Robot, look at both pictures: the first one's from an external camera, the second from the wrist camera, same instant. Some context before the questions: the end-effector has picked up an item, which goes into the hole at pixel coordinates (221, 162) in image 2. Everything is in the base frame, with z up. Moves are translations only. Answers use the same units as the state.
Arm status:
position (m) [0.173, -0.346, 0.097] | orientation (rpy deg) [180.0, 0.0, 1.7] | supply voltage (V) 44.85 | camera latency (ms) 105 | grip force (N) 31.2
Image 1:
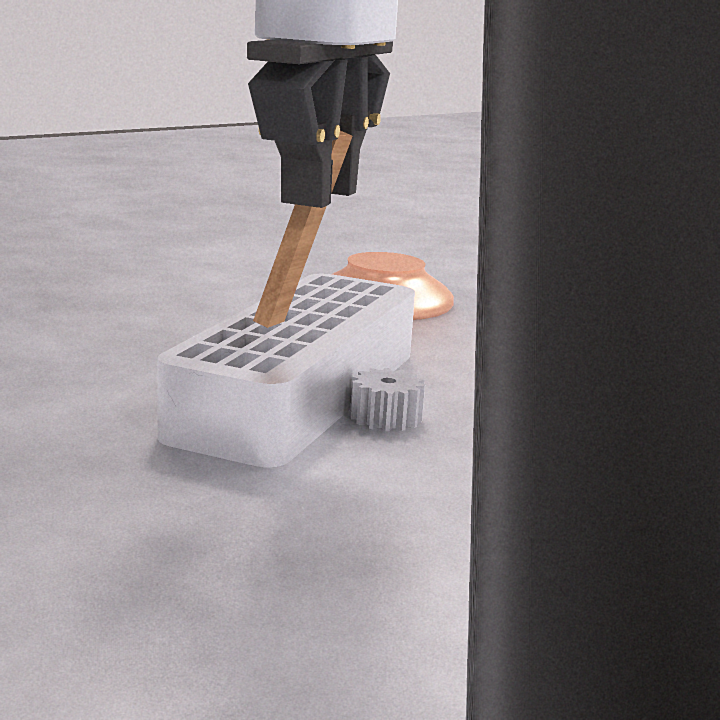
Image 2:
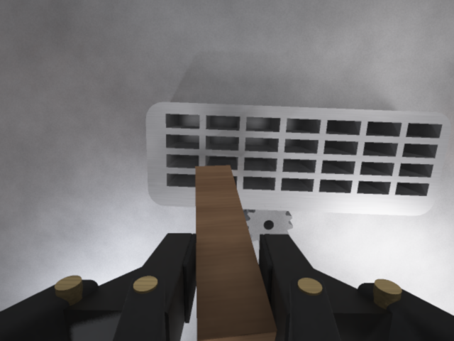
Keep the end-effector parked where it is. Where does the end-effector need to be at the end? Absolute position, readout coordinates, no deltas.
[0.173, -0.346, 0.097]
